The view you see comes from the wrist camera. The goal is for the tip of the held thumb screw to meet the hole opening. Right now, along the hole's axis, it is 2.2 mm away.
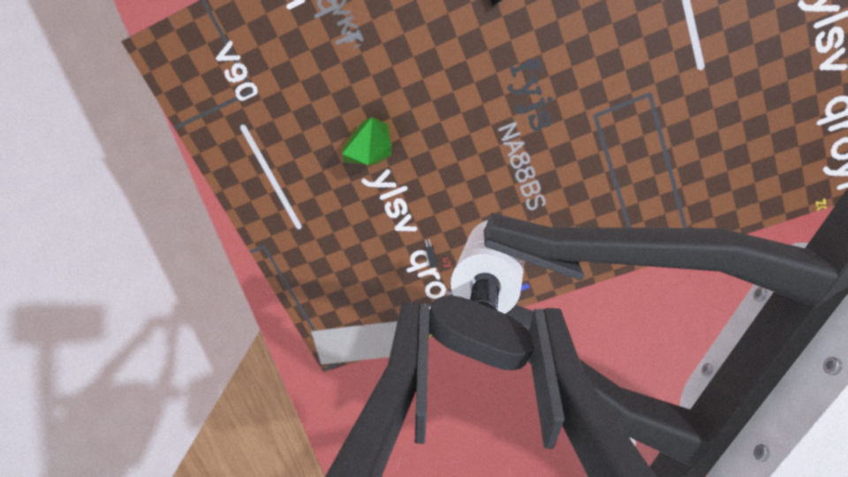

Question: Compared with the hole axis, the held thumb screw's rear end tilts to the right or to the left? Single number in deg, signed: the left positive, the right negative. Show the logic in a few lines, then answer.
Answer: Tip at (485, 289)
30 mm back along its center line: (478, 344)
If it were straight, that would be at (470, 342)
The difference has a component of 8.2 px to the right
At about 4.23 px/mm, that's 8.2 / 4.23 = 1.9 mm
Its rear end leans asin(1.9 / 30) = 4° that way, so its tip points to the left
So: -4
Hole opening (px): (485, 286)
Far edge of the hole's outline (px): (481, 299)
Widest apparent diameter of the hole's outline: 30 px
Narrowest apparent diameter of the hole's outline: 26 px
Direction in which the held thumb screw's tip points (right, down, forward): [0.16, -0.35, 0.92]
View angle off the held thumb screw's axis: 26°
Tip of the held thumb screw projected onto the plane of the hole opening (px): (486, 286)
